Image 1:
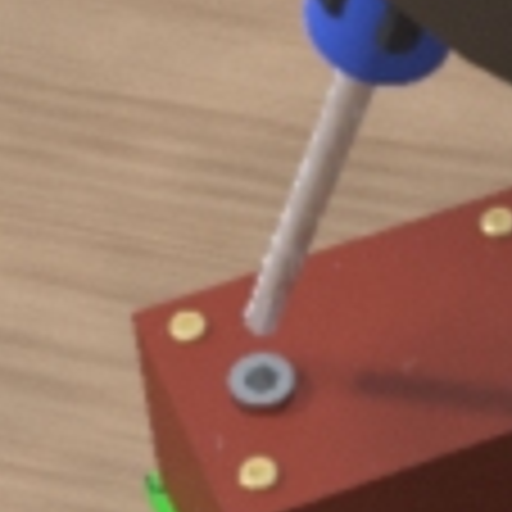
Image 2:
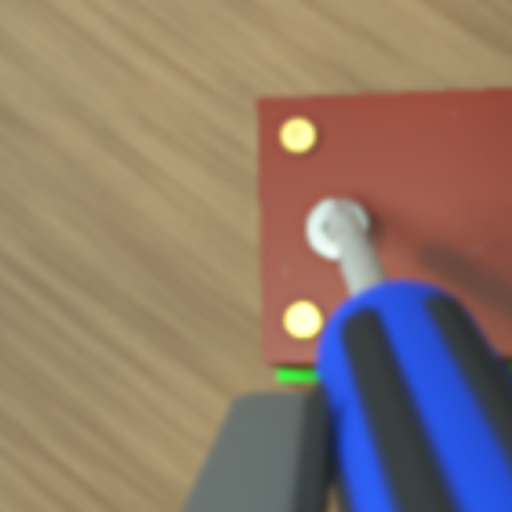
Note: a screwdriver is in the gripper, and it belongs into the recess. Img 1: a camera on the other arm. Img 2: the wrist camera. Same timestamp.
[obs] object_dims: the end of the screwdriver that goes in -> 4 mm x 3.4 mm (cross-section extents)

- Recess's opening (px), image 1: (261, 378)
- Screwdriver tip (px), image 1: (260, 321)
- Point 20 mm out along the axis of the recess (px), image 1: (249, 268)
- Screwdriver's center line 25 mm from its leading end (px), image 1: (300, 222)
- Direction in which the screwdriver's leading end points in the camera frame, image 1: [-0.21, 0.39, 0.90]
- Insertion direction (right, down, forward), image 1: [0.03, 0.61, 0.79]
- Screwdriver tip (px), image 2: (340, 213)
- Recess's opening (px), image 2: (337, 228)
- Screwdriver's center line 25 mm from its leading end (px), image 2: (358, 257)
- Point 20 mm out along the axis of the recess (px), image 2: (326, 209)
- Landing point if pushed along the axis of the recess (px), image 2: (344, 222)
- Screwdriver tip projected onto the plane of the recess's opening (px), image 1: (266, 371)
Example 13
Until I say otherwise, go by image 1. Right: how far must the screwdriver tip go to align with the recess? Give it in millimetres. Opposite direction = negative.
-0.7
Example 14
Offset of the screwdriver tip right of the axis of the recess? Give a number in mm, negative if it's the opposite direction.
0.7
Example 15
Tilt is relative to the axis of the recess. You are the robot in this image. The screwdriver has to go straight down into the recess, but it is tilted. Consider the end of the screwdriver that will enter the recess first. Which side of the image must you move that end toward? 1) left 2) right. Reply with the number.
2
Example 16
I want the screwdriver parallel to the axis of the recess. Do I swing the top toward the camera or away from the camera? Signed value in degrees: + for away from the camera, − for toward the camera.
16
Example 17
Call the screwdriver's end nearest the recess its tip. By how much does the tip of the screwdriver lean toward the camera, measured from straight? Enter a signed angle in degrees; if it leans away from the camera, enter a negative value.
-16°
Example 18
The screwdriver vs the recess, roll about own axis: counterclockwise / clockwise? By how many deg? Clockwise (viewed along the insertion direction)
Hard to tell from this view: somewhere between 18° clockwise and 11° counterclockwise. A closer look or another angle would help.
